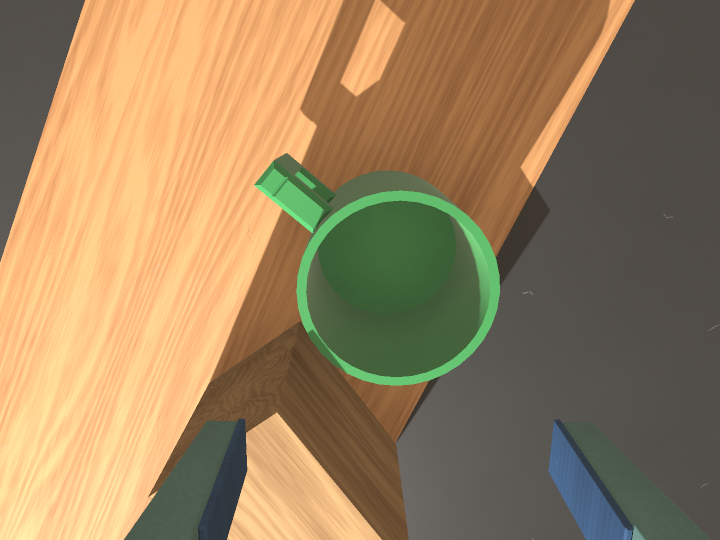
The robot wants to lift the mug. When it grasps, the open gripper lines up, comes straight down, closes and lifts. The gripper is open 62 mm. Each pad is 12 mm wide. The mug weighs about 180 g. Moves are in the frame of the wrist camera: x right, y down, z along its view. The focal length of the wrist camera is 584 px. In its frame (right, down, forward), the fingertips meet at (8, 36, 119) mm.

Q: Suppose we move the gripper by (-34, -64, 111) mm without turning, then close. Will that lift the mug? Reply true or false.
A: false

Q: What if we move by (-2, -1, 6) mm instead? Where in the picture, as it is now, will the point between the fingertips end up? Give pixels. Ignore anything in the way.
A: (388, 433)

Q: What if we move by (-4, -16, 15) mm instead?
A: (375, 353)

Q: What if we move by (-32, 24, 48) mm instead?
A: (274, 478)

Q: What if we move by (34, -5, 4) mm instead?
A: (558, 417)
